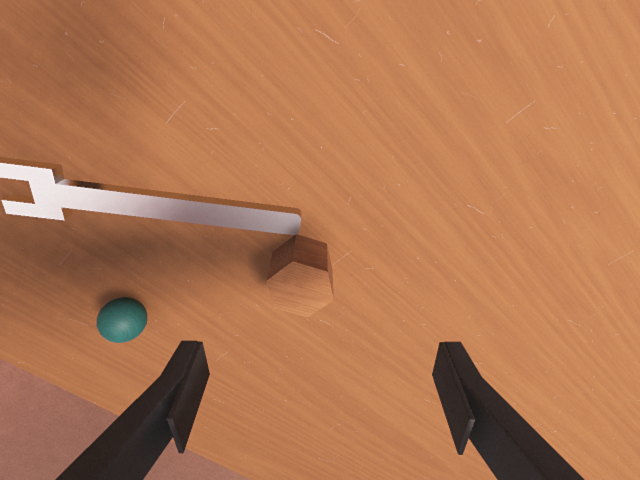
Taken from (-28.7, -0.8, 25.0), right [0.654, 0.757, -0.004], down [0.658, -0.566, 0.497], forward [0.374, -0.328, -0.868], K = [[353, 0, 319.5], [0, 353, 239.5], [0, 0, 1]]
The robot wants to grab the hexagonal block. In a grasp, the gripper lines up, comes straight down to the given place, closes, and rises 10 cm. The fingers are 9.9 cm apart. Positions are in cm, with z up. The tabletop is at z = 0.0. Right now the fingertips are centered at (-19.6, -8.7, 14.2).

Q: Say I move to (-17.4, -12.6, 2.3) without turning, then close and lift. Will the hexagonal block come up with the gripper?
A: Yes
